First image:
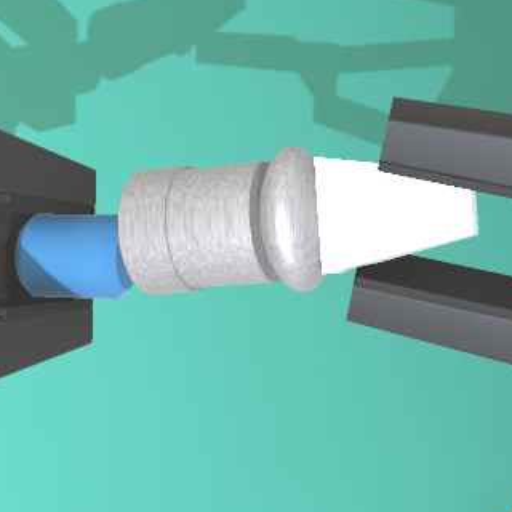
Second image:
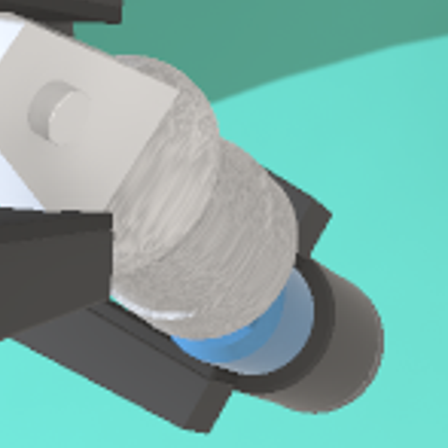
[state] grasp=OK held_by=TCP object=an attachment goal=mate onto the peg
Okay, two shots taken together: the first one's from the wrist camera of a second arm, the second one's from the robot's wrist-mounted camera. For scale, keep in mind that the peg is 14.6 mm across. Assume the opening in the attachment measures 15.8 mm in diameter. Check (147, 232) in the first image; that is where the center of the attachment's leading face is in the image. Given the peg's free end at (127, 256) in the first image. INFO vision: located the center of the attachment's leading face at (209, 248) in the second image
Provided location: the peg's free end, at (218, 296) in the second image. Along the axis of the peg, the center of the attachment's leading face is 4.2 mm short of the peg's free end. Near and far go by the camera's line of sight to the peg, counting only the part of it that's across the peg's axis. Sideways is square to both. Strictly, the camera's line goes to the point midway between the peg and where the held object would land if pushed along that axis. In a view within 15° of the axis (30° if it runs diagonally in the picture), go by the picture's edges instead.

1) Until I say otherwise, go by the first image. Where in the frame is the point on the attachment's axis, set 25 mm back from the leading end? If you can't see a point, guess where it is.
(286, 220)
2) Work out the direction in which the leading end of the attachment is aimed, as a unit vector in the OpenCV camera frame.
[-0.93, 0.08, 0.35]
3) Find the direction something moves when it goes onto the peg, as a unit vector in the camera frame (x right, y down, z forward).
[-0.98, -0.01, 0.20]
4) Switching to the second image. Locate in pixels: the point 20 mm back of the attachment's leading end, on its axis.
(137, 188)
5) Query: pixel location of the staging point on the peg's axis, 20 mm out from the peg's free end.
(164, 270)
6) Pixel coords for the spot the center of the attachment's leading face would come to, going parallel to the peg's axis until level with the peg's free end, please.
(220, 254)
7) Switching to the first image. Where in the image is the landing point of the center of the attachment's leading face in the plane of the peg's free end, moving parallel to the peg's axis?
(123, 232)
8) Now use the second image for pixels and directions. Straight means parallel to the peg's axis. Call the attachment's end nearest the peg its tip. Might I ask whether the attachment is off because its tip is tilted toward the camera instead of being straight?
Yes
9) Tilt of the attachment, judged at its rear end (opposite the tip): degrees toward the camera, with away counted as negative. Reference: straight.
-9°
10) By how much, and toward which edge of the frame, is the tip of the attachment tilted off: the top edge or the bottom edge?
5° toward the bottom edge
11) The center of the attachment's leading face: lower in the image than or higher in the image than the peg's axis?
higher
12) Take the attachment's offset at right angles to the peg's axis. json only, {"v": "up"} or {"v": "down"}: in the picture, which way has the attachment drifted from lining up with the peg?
{"v": "up"}
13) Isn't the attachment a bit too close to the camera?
No
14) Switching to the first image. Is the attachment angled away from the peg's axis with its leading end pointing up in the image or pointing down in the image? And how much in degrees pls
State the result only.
down, 5°
